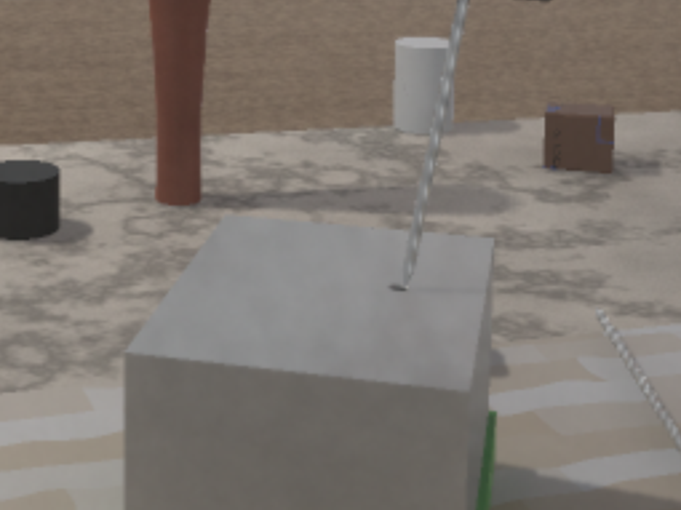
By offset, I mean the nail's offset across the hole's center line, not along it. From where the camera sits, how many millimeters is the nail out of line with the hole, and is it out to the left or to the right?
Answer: 1 mm, to the right
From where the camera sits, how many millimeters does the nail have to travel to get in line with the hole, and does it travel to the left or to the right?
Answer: 1 mm, to the left
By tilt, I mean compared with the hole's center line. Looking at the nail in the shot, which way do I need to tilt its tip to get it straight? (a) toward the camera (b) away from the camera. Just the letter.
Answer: b
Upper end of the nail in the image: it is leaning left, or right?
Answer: right
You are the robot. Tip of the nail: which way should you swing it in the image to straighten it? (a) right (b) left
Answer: a
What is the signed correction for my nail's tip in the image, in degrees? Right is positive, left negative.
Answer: 10.0°
